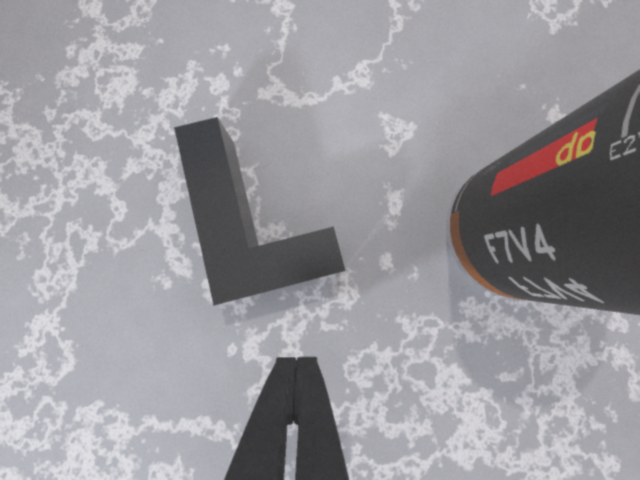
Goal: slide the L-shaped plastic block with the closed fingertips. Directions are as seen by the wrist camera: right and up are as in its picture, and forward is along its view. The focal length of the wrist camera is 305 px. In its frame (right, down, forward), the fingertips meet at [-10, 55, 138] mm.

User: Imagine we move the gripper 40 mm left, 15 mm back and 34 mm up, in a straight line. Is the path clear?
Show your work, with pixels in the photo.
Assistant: Path of the gripper's tip: [296, 361] to [195, 291]
Height above the table: 21 mm to 40 mm
Nothing is in the way.
Answer: Yes.
